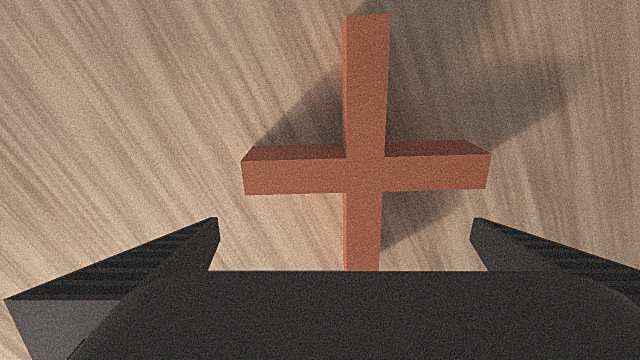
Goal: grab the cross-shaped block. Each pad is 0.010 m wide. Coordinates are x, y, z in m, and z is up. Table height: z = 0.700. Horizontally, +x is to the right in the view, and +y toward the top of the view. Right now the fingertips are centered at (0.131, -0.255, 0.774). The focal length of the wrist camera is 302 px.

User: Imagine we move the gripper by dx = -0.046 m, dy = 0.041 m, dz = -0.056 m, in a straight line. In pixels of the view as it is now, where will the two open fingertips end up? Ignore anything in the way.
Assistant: (156, 106) and (349, 106)

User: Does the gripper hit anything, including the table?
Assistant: Yes
